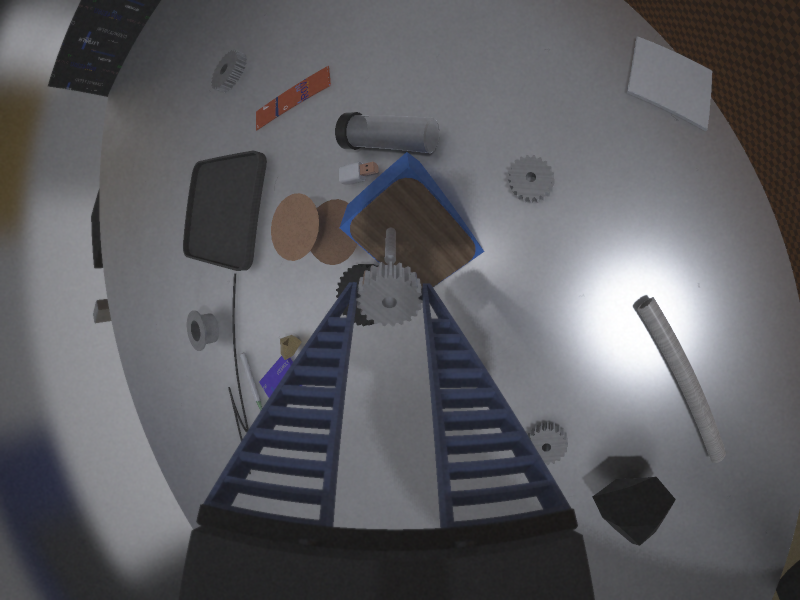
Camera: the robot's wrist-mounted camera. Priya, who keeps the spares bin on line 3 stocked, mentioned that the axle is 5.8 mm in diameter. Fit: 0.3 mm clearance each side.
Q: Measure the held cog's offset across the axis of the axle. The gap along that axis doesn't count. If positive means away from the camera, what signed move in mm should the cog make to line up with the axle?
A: -1.4 mm

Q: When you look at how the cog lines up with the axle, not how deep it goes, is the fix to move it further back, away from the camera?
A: No

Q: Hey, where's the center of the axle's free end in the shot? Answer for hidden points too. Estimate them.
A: (390, 259)

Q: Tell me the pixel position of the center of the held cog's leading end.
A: (389, 288)

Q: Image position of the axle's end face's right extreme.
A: (395, 259)

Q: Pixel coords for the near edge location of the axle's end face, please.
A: (390, 254)

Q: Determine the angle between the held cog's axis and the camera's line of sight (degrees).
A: 37°

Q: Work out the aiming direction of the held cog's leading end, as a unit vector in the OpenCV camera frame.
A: [-0.01, -0.63, 0.77]

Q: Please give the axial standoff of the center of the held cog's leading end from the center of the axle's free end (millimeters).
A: 22.4 mm

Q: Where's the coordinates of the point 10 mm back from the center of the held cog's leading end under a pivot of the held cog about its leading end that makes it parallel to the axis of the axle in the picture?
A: (389, 301)

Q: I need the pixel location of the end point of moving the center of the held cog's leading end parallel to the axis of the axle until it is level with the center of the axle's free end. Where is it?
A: (390, 261)

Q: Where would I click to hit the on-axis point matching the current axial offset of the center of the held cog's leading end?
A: (389, 285)
